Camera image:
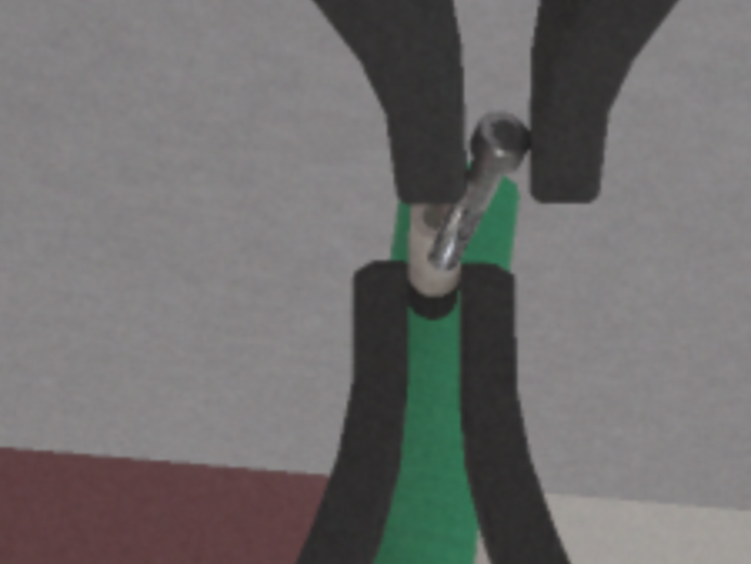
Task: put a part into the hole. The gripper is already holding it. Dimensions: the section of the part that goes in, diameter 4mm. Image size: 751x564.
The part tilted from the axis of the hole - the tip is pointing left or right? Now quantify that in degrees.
14 degrees left
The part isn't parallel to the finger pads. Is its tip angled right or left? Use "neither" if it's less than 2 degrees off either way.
left
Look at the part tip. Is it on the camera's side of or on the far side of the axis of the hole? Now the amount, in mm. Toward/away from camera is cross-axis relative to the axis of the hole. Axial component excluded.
14.5 mm to the camera's side
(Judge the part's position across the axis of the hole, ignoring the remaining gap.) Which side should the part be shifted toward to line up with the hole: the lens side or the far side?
the far side
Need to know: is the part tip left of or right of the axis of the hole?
right
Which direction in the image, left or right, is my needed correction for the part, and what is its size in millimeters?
Left, 1.0 mm
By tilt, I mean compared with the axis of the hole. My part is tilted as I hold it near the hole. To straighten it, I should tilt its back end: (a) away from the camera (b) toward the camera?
b
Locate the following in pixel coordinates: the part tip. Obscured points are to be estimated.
[442, 259]
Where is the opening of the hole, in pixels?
[437, 216]
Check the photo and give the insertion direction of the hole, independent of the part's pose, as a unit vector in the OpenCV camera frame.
[-0.08, 0.33, 0.94]
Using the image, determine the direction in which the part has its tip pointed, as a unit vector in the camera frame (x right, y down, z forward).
[-0.32, 0.41, 0.85]
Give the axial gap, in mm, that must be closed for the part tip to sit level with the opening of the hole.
14.5 mm
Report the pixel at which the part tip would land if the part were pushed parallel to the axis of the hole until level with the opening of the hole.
[438, 313]
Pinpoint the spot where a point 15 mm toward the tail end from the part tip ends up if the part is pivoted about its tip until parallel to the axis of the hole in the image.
[447, 193]
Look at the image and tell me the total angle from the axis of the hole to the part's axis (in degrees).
15
